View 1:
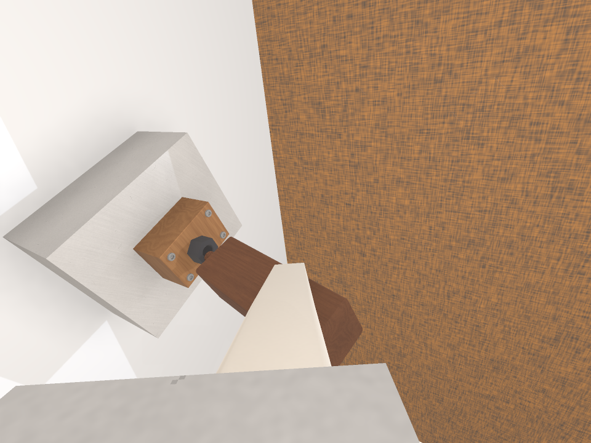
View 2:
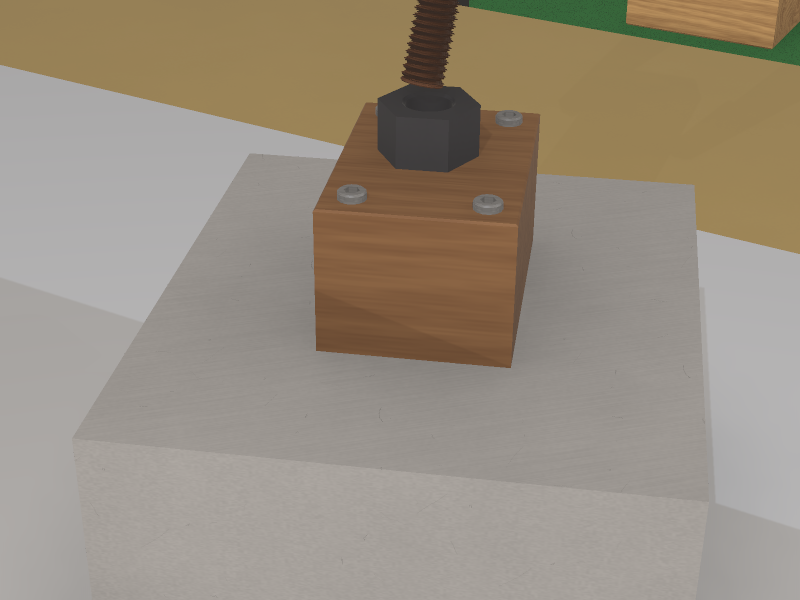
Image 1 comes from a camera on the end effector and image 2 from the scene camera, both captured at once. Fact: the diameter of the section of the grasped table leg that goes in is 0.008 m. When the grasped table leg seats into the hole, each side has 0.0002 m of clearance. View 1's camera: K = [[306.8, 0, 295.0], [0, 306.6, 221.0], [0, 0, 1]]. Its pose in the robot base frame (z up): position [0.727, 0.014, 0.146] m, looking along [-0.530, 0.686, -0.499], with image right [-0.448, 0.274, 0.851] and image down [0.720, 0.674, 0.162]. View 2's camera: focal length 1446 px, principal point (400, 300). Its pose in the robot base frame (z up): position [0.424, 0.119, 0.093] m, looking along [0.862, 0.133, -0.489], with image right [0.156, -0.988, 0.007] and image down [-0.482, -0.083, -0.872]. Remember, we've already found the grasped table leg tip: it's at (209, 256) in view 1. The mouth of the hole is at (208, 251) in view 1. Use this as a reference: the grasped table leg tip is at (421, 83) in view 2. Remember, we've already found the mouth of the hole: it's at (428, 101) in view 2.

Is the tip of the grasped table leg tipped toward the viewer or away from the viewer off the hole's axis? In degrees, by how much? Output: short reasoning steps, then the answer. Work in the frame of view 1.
If it were straight, the grasped table leg would be seen about 47° from end-on
It's seen about 34° from end-on
Its tail end leans 47 - 34 = 13° toward the viewer, so its tip points away from the viewer
=> Away, 13°
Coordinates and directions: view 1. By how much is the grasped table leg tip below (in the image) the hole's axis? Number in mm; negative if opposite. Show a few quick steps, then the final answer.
Tip at (209, 256), hole at (208, 251)
Gap along the axis ≈ 2.3 mm
Pushed straight in, it lands at (207, 256)
Its miss has a component of 4.5 px toward the bottom of the picture
Scale that way ≈ 1.55 px/mm
Offset = 4.5 / 1.55 = 2.9 mm
=> 2.9
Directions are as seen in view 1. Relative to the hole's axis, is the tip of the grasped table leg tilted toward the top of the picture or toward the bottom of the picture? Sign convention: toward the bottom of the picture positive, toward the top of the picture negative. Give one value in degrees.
-9
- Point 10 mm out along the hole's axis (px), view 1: (219, 254)
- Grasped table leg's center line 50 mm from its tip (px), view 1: (253, 285)
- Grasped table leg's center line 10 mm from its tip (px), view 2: (433, 27)
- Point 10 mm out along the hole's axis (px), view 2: (429, 46)
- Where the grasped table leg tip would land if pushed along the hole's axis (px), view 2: (421, 95)
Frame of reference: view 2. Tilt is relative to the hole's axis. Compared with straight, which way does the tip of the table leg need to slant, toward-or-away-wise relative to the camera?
Away from the camera
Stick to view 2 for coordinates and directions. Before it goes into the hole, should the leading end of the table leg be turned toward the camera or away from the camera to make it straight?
away
